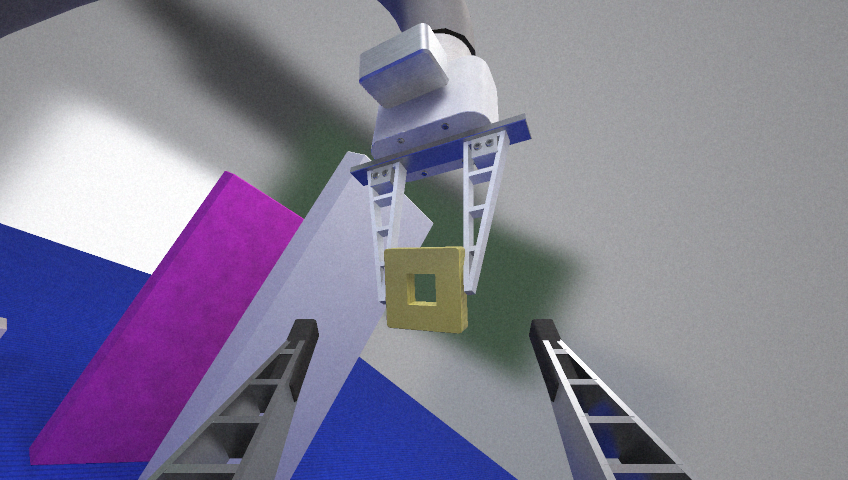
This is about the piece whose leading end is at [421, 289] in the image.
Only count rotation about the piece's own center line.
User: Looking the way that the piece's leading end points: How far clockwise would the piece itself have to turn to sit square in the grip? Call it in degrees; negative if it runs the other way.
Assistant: 8.3
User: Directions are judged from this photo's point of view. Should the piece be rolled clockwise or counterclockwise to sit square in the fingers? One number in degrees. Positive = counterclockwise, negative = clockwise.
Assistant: 8.3
